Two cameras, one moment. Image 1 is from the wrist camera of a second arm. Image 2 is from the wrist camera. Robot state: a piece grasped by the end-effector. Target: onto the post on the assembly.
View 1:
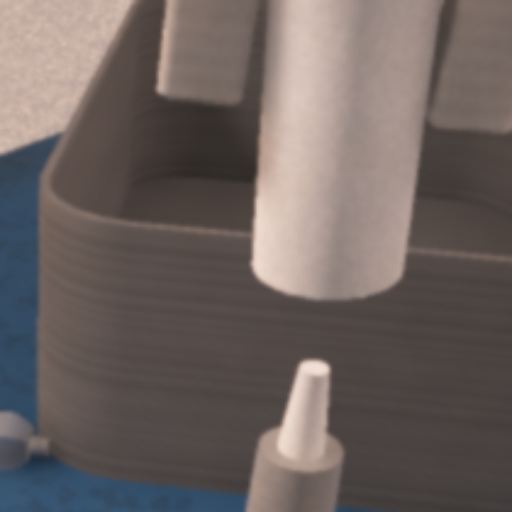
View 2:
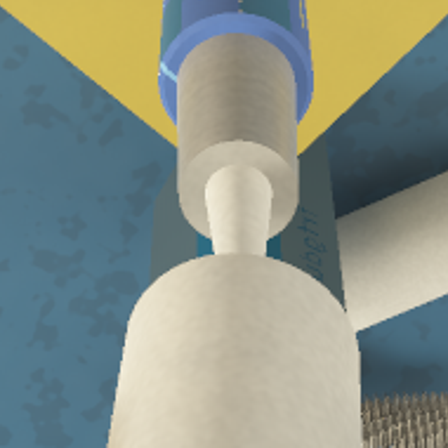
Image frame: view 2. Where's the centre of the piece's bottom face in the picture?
(241, 350)
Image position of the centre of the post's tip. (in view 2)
(240, 281)
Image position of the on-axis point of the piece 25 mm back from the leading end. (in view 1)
(350, 31)
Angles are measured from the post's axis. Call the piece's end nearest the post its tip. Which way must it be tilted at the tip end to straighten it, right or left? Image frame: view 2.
left
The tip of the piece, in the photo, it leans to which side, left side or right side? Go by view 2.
right
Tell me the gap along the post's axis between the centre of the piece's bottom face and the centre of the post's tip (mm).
11 mm
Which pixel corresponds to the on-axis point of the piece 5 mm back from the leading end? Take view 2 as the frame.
(238, 403)
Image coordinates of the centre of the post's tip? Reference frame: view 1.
(314, 367)
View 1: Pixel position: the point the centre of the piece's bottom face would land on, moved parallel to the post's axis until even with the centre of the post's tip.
(312, 355)
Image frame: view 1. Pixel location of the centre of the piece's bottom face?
(326, 268)
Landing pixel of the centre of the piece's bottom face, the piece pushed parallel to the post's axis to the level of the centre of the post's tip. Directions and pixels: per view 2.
(239, 249)
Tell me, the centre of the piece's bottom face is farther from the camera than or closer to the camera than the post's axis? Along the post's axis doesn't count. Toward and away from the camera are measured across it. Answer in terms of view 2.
closer
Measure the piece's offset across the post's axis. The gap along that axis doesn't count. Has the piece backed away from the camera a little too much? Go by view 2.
No
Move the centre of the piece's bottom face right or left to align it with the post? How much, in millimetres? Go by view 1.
right, 1 mm
